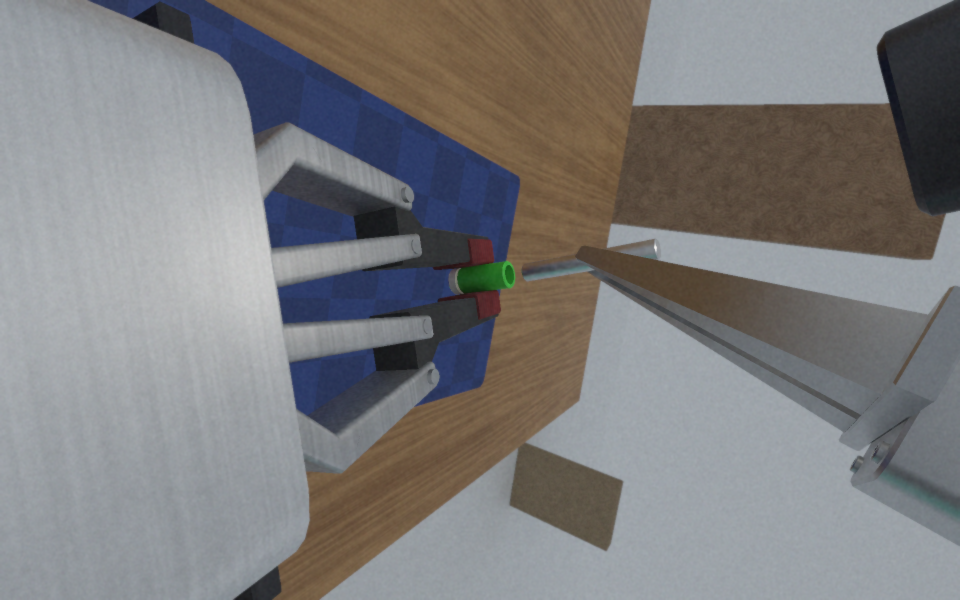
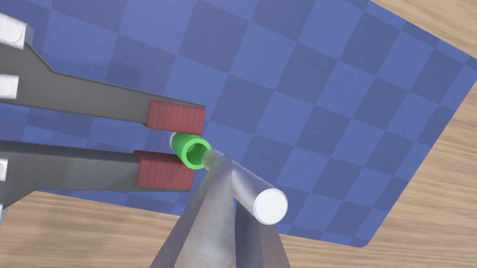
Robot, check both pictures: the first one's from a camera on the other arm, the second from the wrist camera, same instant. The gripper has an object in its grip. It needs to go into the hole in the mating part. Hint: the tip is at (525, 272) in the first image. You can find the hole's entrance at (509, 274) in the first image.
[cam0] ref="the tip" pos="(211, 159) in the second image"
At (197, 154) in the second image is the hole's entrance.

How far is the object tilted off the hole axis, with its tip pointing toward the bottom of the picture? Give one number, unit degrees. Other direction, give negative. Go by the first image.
+2
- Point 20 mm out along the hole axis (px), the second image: (213, 168)
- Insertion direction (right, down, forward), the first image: [-0.86, 0.09, 0.50]
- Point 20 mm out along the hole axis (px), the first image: (556, 268)
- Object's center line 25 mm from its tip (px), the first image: (584, 262)
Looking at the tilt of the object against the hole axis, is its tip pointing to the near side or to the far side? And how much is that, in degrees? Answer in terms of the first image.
3° to the far side
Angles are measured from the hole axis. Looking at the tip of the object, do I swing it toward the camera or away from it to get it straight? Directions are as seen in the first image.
Toward
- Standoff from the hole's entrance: 5 mm
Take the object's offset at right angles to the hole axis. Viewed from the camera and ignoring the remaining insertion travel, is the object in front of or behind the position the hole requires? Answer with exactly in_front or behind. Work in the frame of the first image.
behind
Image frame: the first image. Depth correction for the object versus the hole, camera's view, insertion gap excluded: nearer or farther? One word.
nearer
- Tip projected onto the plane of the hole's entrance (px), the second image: (207, 155)
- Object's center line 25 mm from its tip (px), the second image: (232, 176)
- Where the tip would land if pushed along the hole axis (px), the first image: (513, 274)
